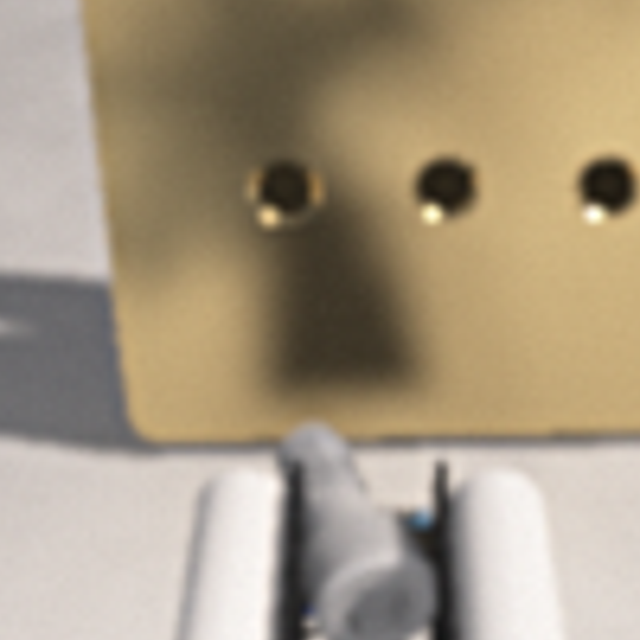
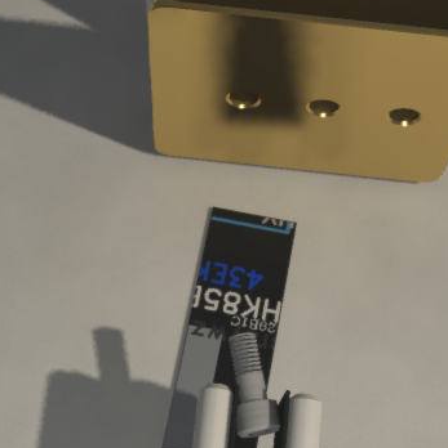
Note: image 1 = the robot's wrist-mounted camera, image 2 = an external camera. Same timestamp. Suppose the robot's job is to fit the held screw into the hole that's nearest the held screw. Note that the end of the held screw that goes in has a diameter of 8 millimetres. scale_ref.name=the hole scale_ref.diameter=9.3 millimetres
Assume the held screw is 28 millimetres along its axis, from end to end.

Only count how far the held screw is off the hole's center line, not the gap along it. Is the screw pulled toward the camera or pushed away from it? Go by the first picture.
pulled
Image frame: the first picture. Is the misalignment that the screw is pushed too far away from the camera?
No
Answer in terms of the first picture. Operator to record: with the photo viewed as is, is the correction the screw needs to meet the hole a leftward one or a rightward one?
Leftward
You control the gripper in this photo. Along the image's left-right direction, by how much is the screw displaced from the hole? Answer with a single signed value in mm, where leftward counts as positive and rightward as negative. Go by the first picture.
-6.4 mm
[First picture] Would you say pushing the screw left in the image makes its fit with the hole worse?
No
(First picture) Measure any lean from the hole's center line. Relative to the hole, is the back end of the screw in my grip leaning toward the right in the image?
Yes
